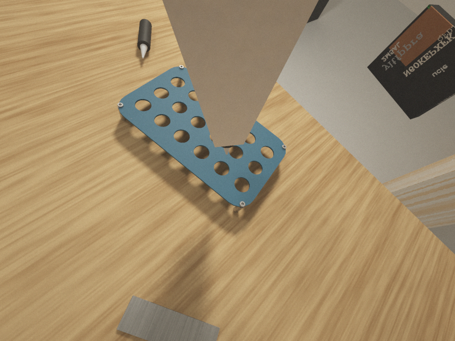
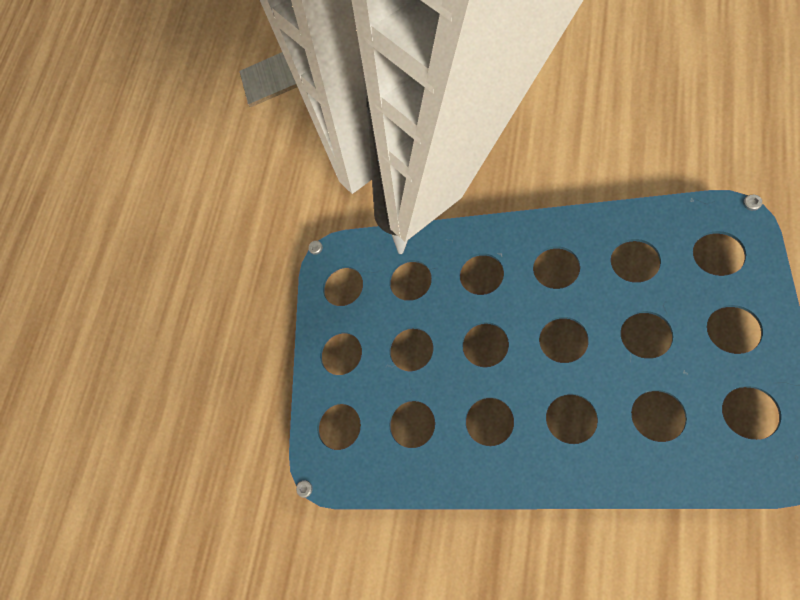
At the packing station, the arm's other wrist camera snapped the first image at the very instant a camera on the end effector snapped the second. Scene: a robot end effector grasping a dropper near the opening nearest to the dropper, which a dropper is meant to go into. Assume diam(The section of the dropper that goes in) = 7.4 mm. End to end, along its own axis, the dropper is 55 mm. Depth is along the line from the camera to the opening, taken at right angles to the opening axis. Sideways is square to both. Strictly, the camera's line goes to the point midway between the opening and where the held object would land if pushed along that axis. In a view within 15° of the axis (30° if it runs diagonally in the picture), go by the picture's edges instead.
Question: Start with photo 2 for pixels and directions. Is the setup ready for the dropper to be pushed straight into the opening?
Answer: No. Tilt the dropper's top 15° left, pivoting on its tip. Then slide it straight in.
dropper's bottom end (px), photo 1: (226, 153)
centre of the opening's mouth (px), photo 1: (221, 168)
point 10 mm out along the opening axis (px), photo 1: (224, 162)
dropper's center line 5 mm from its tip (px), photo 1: (226, 150)
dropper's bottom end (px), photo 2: (400, 251)
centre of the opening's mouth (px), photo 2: (410, 280)
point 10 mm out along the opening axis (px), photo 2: (403, 268)
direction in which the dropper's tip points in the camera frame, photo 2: [0.00, 0.45, 0.89]
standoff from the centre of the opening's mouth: 21.8 mm
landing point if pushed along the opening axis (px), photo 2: (416, 279)
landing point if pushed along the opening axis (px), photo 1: (219, 166)
